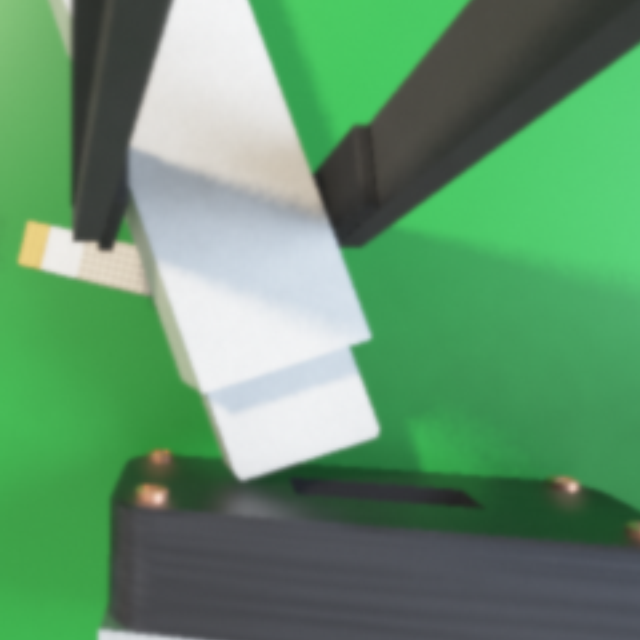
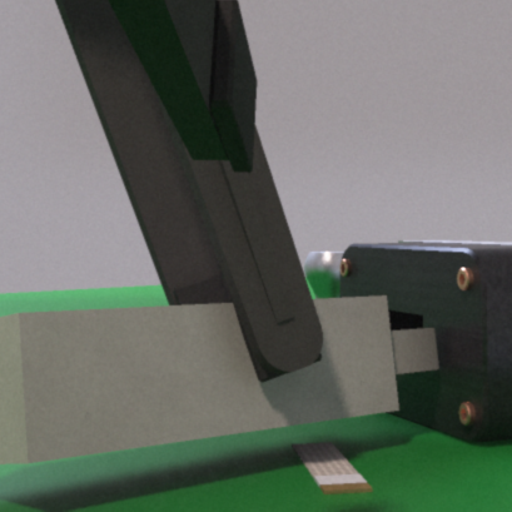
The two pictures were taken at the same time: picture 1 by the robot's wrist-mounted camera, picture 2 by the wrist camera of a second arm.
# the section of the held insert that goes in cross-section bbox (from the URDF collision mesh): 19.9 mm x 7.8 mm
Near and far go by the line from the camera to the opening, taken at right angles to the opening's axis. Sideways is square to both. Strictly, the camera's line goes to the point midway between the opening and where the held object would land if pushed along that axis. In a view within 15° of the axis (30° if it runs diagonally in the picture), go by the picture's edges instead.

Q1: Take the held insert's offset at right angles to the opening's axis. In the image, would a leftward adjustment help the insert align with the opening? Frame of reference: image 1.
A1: No

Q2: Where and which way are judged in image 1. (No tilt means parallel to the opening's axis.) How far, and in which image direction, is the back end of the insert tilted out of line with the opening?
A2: 20° to the left

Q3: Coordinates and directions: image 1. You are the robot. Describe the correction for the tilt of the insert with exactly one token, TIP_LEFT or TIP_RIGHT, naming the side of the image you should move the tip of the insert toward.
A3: TIP_LEFT

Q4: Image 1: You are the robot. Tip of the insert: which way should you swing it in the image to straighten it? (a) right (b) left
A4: b
